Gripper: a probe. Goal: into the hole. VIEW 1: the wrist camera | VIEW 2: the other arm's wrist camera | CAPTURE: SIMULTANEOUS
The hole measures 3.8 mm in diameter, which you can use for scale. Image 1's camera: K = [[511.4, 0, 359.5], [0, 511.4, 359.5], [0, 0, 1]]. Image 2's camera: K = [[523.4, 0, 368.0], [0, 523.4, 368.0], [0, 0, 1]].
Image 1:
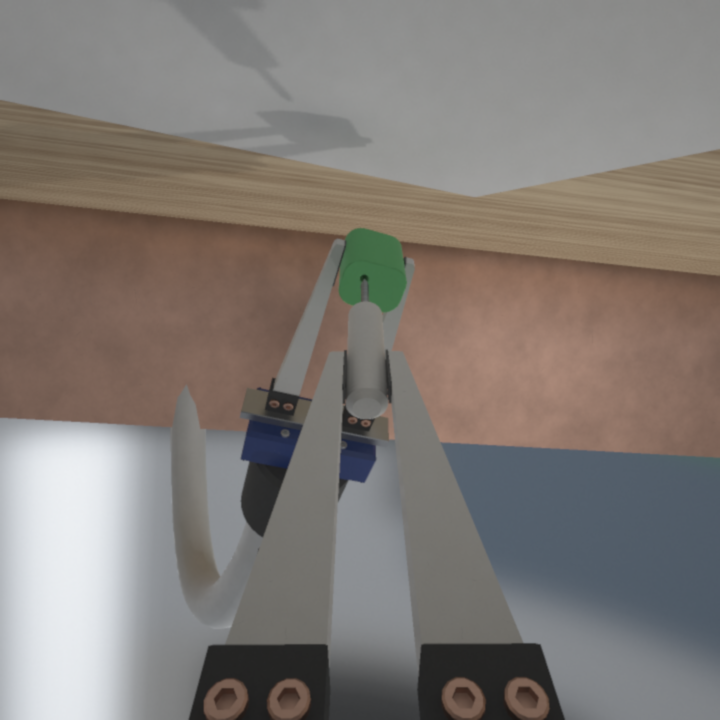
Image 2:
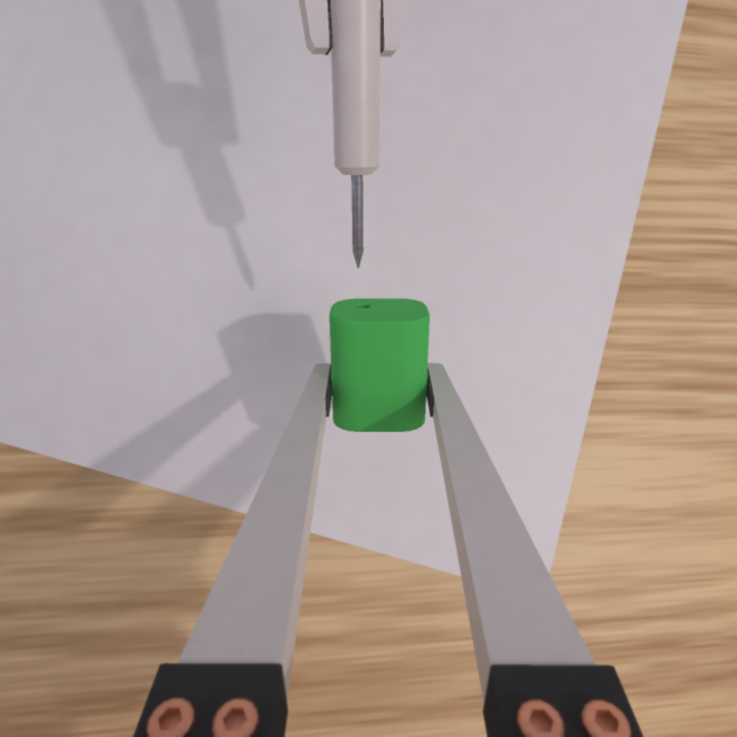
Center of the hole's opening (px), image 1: (364, 278)
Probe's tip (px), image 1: (364, 279)
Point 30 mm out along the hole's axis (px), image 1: (364, 317)
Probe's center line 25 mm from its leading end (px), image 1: (365, 313)
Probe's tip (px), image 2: (358, 267)
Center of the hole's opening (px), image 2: (363, 305)
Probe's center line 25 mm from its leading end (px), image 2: (357, 174)
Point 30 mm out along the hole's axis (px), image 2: (362, 195)
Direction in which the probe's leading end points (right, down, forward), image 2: [0.00, 0.92, 0.40]
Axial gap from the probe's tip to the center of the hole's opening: 9.8 mm
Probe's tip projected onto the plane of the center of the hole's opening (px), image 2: (358, 301)
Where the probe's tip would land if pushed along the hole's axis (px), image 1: (364, 267)
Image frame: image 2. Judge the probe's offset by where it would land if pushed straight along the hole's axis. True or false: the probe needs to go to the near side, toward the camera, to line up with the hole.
True
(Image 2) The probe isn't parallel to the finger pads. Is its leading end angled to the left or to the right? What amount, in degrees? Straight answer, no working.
0 deg
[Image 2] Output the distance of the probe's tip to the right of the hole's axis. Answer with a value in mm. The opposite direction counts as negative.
-1.3
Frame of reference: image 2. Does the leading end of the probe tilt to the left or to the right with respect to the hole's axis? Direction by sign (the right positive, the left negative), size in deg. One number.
0
